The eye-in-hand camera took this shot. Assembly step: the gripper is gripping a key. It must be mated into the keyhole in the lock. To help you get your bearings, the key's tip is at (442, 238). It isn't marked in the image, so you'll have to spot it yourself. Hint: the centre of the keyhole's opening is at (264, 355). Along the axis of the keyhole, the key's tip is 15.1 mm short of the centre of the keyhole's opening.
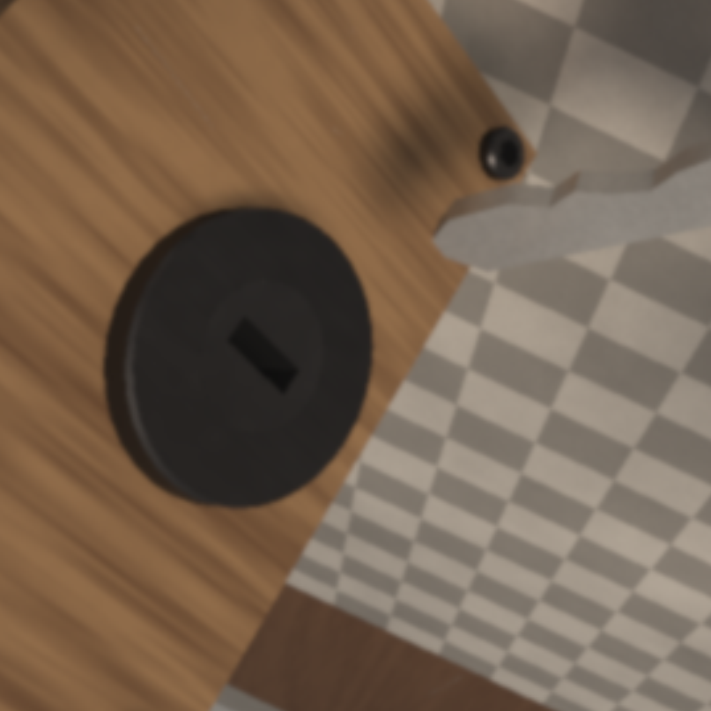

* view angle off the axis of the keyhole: 39°
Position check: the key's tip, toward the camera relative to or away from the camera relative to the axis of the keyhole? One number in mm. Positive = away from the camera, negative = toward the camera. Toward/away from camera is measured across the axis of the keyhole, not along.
8
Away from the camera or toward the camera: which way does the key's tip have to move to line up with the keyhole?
toward
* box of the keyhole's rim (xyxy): [226, 315, 299, 395]
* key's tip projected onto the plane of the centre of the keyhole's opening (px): (334, 241)
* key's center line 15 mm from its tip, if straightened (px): (563, 234)
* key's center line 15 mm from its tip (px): (579, 208)
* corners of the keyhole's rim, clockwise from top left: (244, 315), (299, 370), (283, 395), (226, 340)
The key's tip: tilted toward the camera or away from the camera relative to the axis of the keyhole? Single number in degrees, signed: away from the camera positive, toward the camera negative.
-12
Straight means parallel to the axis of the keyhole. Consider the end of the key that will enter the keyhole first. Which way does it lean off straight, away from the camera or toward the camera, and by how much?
Toward the camera, 12°
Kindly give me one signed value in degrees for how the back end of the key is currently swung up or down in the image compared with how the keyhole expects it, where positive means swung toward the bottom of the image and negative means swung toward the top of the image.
-10°
